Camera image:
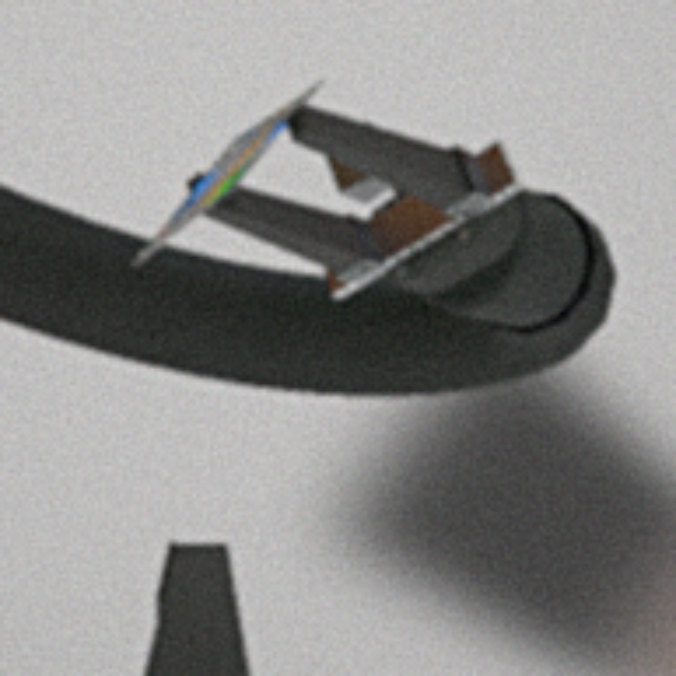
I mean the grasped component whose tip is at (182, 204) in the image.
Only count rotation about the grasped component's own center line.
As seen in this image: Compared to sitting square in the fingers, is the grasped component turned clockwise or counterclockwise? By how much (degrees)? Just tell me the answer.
Counterclockwise, 14.2 degrees

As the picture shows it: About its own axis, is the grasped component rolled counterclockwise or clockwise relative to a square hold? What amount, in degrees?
Counterclockwise, 14.2 degrees

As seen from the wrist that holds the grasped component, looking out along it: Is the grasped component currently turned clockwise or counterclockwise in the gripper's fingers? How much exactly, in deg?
Clockwise, 14.2 degrees

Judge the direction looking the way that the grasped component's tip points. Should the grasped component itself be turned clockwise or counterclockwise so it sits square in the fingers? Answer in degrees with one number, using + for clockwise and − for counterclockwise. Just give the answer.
-14.2
